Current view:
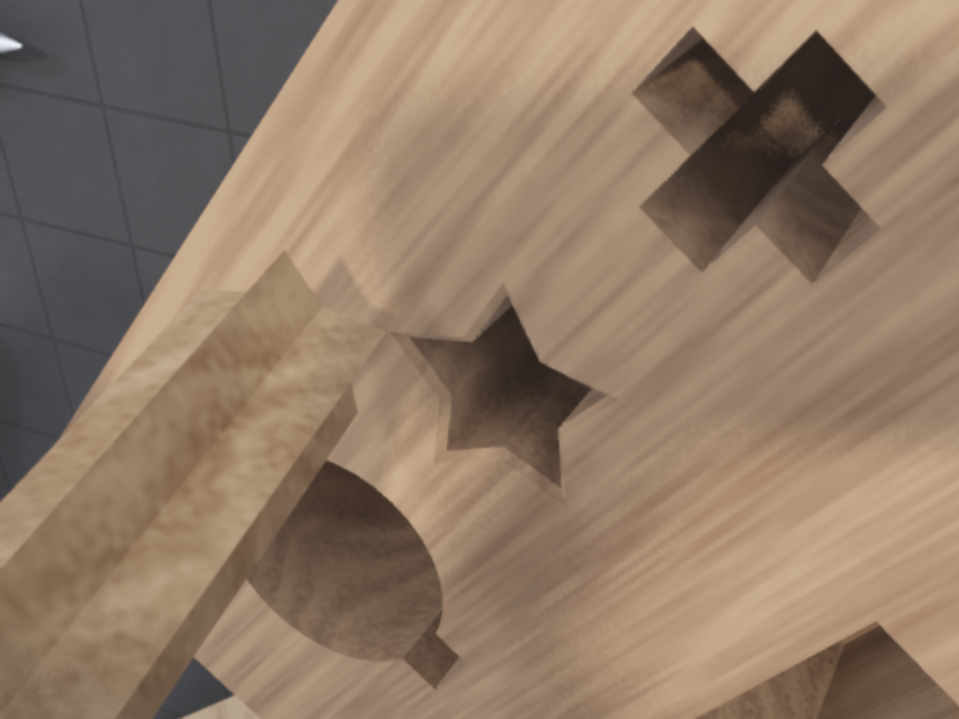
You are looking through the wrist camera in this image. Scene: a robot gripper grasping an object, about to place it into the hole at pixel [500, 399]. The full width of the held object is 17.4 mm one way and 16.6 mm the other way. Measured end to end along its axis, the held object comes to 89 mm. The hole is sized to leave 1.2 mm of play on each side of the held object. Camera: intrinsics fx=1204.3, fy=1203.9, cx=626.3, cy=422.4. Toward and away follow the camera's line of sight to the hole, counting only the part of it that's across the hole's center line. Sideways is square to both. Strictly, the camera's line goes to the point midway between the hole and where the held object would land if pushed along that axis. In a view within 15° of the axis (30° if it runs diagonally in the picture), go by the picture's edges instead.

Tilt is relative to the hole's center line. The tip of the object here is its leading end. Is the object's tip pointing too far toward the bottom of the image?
No

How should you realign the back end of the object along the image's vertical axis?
Tilt it up

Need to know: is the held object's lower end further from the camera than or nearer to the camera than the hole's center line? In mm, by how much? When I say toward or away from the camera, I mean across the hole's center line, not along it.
further, 1 mm

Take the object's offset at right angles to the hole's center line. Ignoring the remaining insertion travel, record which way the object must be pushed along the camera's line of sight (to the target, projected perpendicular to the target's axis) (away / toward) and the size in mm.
Toward, 1 mm

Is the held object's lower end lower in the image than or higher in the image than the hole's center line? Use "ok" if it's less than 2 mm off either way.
higher

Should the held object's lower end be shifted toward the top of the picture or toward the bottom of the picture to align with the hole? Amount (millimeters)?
down, 17 mm

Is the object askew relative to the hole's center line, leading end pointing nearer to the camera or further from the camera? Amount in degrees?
further, 1°
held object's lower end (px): (295, 336)
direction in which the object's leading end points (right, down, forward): [0.25, -0.63, 0.74]
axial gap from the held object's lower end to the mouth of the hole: 13 mm
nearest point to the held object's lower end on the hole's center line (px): (431, 472)
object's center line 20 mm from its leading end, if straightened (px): (138, 453)
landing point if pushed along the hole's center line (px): (377, 275)
